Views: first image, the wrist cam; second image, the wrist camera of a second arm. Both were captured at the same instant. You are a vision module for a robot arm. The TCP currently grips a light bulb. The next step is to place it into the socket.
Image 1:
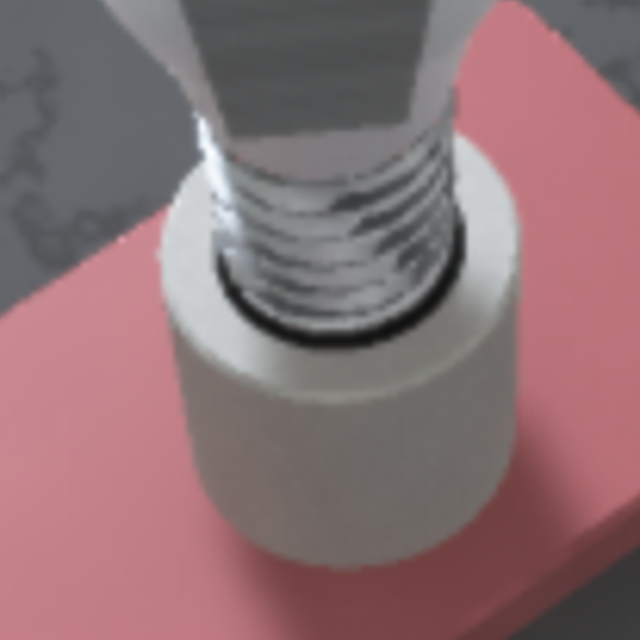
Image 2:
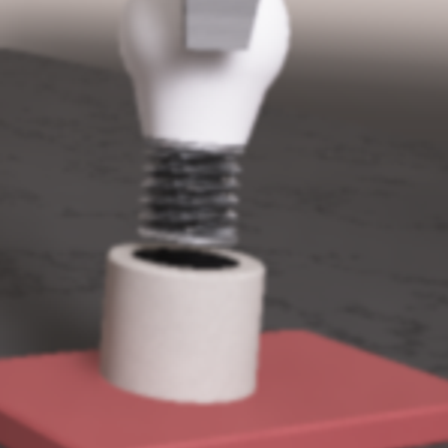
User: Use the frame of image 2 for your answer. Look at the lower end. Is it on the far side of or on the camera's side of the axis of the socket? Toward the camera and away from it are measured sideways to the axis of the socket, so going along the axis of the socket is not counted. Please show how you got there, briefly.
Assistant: Image 2: lower end at (185, 239), socket at (185, 258)
Image 1: lower end at (338, 234), socket at (339, 244)
Let g be the gap along the axis, d the offset away from image 2's camera, and s the offset to the right in image 2
s ≈ -0.1 mm
In image 2 it looks 2.6 mm out along the axis: 0.98 g + 0.19 d = 2.6
In image 1 it looks 0.5 mm out along the axis: 0.65 g - 0.76 d + 0.08 s = 0.5
Solving: g = 2.4 mm, d = 1.4 mm
Final answer: far side
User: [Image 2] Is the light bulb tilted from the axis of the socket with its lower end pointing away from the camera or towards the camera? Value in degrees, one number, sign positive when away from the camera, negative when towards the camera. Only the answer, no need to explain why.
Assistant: -4
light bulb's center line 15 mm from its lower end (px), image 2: (194, 132)
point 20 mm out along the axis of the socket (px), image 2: (196, 115)
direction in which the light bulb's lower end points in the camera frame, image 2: [-0.08, 1.00, 0.03]
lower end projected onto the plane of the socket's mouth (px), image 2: (184, 256)
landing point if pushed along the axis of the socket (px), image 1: (340, 263)
